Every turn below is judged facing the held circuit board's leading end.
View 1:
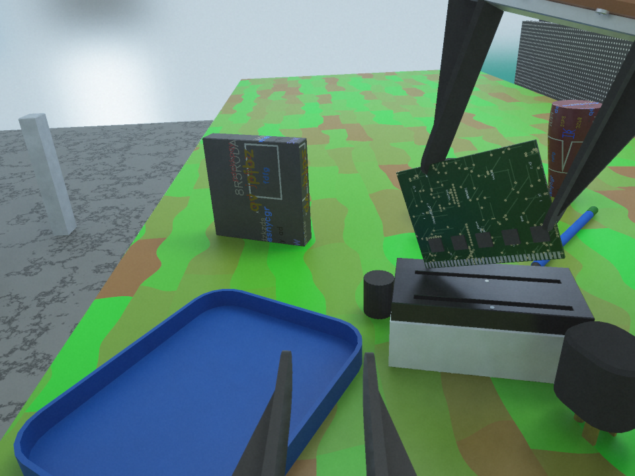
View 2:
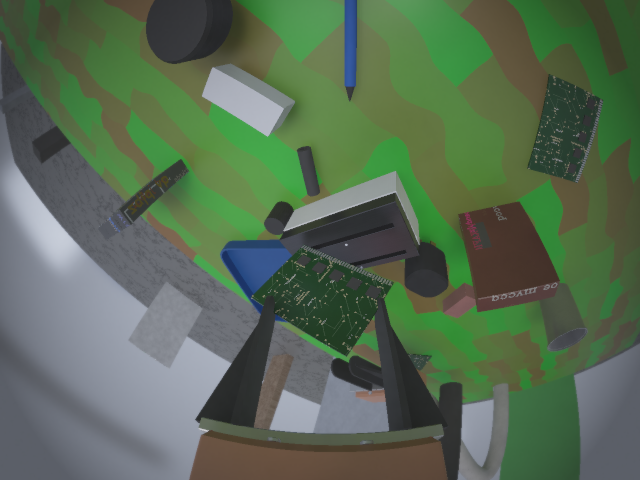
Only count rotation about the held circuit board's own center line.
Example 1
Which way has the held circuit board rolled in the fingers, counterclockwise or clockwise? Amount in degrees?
clockwise, 7°

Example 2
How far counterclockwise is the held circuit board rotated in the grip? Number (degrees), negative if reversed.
-7
